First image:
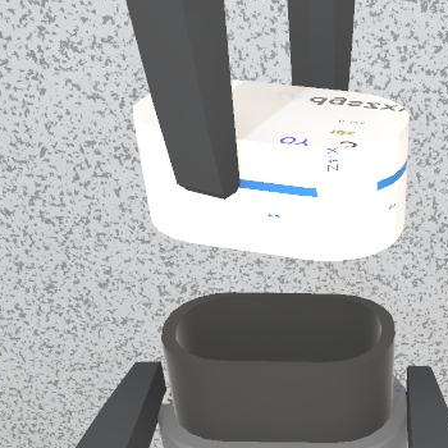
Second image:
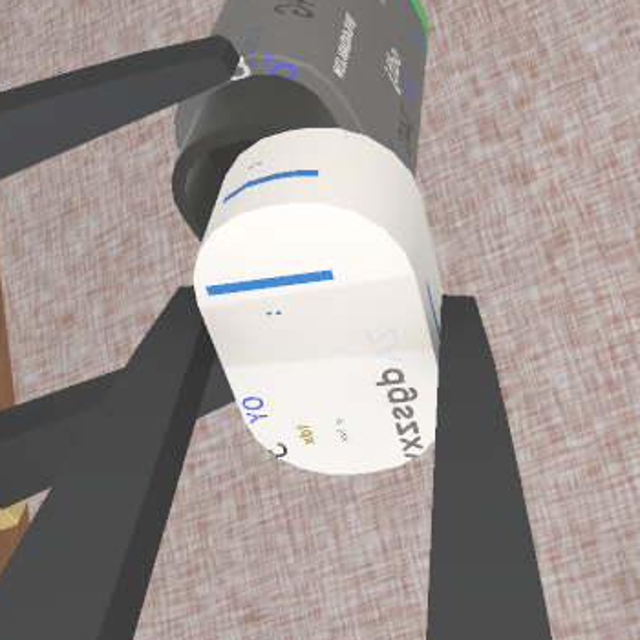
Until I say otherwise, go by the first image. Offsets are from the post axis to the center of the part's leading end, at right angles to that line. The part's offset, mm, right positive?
1 mm
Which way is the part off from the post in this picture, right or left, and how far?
Right, 1 mm
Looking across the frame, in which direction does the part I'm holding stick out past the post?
To the right.
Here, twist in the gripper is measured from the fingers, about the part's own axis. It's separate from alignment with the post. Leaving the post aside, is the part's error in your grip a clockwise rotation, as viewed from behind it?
No
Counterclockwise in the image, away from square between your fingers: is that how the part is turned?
Yes
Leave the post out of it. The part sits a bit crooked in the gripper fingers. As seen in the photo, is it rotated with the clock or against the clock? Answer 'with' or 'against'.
against
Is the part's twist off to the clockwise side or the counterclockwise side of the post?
clockwise
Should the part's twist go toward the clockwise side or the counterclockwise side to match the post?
counterclockwise
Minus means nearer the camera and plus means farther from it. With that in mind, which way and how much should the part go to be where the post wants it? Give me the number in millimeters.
-14 mm
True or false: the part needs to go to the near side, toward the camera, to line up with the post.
True
